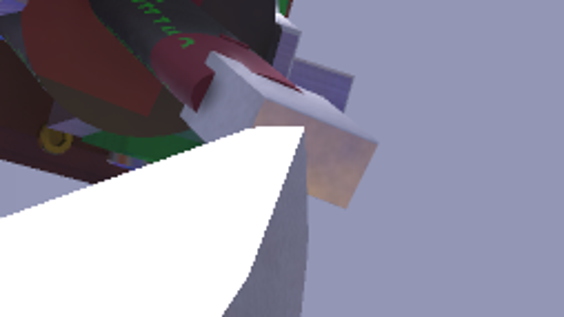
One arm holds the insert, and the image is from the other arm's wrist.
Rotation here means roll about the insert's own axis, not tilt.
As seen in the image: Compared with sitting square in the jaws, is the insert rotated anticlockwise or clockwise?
Clockwise
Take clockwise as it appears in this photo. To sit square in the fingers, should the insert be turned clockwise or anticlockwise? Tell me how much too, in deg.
4.7° anticlockwise
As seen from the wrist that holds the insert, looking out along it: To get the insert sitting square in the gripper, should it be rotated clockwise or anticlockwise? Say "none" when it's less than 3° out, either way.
Clockwise
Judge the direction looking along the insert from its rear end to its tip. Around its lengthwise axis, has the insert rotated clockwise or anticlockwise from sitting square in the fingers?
Anticlockwise
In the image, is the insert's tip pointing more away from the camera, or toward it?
Toward
